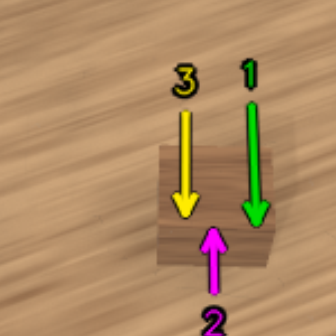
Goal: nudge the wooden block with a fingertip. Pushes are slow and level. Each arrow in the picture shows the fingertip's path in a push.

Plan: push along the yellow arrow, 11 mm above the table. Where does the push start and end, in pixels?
From (185, 113) to (185, 213)

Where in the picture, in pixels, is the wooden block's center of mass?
(213, 207)

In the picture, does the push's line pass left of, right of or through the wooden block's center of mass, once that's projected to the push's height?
Left of it

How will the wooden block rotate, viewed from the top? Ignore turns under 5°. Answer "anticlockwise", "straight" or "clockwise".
anticlockwise
